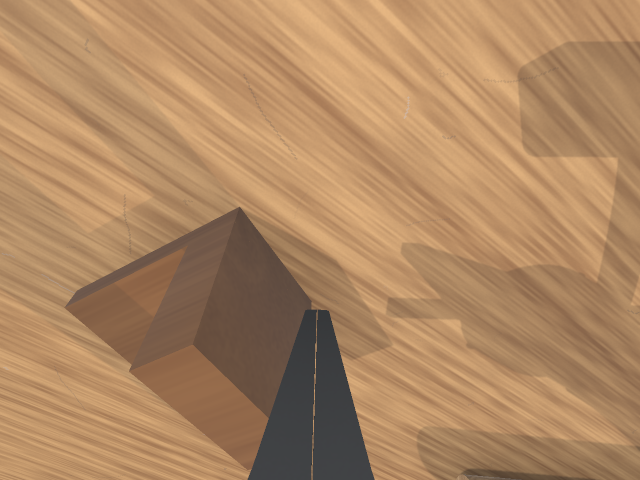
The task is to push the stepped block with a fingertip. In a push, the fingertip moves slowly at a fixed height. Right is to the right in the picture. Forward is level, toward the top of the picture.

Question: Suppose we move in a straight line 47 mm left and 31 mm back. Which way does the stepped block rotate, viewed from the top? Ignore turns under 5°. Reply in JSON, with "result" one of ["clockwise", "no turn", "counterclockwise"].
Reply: {"result": "counterclockwise"}

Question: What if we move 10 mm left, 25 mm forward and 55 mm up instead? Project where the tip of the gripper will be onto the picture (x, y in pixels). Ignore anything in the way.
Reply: (233, 463)

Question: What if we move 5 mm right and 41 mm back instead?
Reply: (332, 408)
